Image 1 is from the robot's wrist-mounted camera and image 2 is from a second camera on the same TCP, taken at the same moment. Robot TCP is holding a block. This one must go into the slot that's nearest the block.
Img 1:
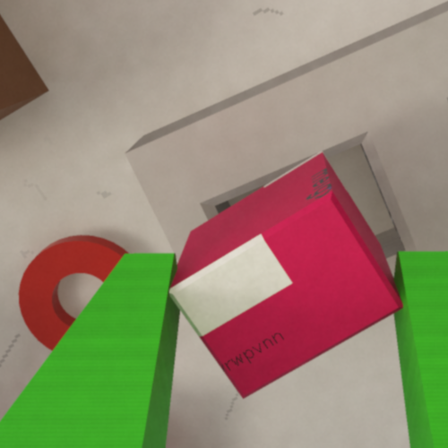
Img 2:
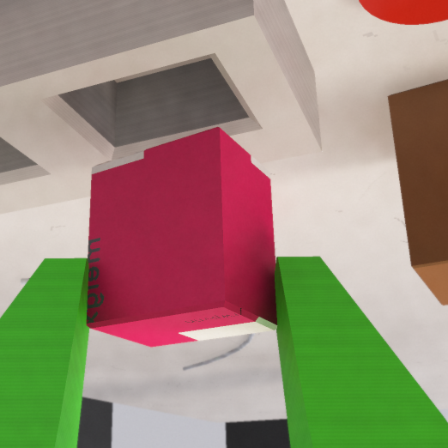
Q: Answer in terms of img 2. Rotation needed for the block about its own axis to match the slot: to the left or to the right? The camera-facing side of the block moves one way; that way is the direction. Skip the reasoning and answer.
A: Right
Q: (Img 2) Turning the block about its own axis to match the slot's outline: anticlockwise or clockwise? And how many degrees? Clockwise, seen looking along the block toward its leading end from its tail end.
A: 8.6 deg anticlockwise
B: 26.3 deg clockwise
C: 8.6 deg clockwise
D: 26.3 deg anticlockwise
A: C
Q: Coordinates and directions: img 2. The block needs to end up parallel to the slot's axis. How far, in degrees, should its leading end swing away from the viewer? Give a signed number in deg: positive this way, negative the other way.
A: 0.0
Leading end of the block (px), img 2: x=181, y=166
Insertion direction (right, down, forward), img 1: [0.01, -0.27, 0.96]
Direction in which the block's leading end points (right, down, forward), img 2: [0.00, -0.93, 0.37]
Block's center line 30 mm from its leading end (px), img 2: x=182, y=323
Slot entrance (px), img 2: x=155, y=114
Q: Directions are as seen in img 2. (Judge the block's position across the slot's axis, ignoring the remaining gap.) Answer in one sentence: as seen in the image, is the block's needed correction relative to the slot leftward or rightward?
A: Its needed correction is leftward.
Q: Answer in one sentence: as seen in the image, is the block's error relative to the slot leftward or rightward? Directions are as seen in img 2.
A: Its error is rightward.
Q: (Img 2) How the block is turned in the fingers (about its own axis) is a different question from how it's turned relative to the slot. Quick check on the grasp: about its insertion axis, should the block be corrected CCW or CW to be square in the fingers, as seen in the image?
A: CW
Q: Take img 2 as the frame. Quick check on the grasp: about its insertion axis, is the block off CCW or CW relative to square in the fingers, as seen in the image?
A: CCW
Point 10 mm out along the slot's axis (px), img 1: x=313, y=247
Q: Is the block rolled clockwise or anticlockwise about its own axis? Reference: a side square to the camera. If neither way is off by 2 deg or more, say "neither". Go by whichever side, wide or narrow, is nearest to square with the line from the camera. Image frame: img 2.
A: Anticlockwise
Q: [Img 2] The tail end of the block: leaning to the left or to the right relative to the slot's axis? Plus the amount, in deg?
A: 0.0 deg
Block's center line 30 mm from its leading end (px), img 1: x=285, y=298
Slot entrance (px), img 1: x=311, y=231
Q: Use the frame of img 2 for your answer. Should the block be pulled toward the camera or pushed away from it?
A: pulled
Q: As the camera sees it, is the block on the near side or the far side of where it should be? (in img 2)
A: the far side
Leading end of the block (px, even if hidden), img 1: x=285, y=236
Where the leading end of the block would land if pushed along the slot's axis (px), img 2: x=181, y=120
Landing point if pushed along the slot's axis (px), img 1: x=285, y=221
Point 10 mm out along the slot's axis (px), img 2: x=155, y=161
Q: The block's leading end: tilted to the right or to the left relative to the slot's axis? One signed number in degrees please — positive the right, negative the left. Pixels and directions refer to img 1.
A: 0.0
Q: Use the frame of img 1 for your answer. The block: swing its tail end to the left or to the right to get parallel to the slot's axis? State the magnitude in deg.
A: 0.0 deg
